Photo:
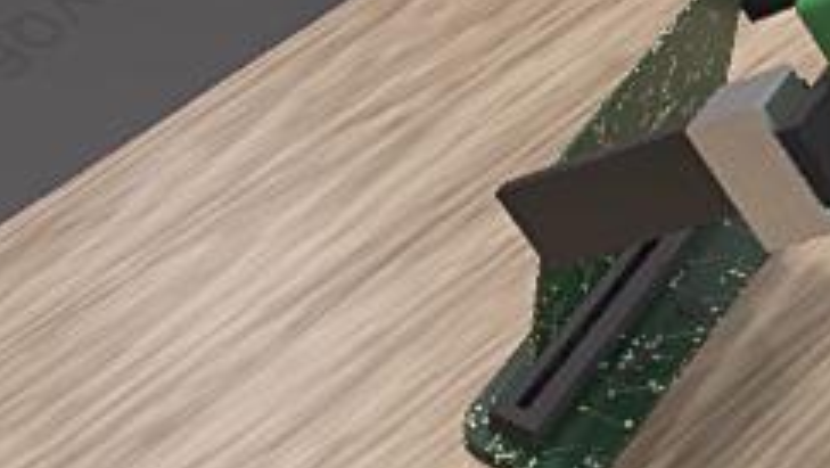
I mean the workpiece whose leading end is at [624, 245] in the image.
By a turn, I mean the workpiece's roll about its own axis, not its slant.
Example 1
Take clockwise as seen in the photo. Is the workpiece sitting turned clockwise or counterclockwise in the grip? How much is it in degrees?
0.0°
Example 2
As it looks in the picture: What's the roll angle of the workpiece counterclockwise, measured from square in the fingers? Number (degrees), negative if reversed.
0.0
